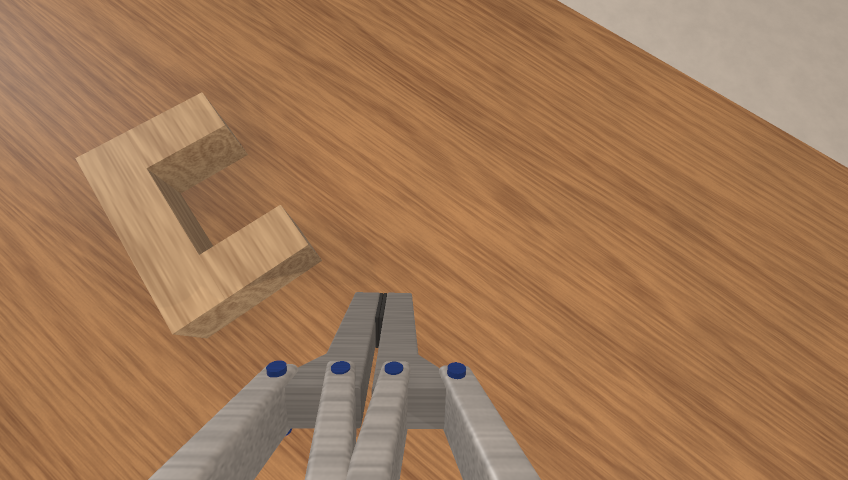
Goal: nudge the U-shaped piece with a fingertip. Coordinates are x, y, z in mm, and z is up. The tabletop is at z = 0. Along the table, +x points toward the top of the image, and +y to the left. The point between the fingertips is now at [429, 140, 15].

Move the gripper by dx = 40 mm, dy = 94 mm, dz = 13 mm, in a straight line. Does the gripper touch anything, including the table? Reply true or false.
true

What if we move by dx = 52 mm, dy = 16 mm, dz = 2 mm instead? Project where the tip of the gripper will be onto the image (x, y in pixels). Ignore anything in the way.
[348, 177]

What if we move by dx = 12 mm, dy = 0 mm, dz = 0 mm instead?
[384, 275]
